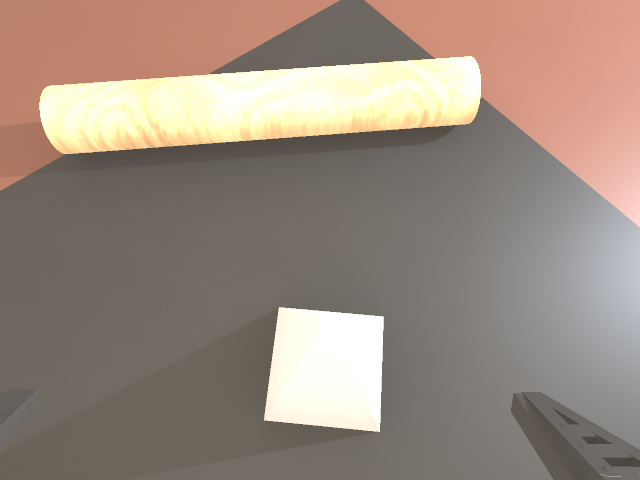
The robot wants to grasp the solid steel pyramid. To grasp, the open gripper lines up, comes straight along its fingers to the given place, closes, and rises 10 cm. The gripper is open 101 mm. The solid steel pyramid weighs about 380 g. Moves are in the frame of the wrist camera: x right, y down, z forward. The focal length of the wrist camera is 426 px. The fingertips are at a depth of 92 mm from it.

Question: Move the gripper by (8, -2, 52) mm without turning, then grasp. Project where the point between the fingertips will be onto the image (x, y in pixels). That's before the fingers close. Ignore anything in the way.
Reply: (316, 335)

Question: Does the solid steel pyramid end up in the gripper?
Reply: Yes.

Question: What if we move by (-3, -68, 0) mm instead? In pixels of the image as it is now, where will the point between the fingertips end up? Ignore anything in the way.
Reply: (261, 82)

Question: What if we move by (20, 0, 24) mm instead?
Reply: (359, 367)

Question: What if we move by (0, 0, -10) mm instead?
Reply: (269, 420)

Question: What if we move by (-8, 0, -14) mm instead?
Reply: (220, 429)

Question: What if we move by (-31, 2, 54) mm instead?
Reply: (202, 345)
